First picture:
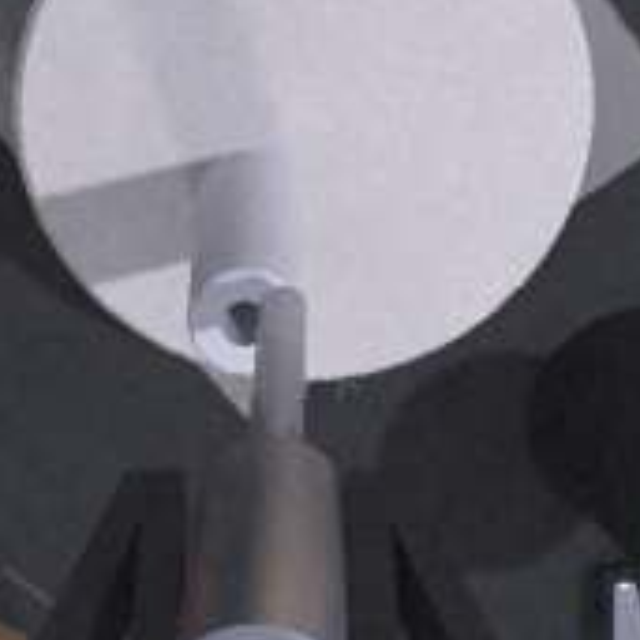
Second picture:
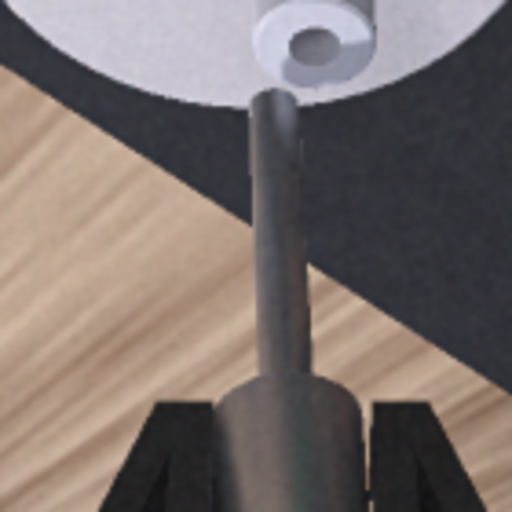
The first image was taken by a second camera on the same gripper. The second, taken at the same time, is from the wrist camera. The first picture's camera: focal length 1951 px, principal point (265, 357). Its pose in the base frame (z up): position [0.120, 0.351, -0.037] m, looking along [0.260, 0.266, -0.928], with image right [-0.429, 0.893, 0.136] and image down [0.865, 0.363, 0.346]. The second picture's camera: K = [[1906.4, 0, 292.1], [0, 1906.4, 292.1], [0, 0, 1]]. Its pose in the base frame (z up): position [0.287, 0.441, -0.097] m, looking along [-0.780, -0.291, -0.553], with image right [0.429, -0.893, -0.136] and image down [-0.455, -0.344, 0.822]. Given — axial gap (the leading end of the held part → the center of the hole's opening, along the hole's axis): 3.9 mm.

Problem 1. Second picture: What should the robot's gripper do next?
Move the held part 3.6 mm to the right and 3.5 mm nearer to the camera. Then push it straight in.
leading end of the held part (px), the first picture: (283, 307)
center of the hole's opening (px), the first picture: (244, 324)
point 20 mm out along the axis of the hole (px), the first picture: (241, 426)
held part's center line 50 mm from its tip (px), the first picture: (263, 619)
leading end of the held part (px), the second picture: (274, 106)
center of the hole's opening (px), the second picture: (314, 47)
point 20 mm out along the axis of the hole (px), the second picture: (317, 212)
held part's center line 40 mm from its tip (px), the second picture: (290, 477)
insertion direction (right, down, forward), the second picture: [0.00, -0.76, 0.64]
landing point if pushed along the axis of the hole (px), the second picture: (274, 76)
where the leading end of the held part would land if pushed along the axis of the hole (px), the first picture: (283, 289)
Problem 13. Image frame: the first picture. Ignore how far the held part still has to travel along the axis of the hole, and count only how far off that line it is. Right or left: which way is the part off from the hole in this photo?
It's off to the right.
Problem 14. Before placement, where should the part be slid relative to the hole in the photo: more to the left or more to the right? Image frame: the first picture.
It should be slid more to the left.
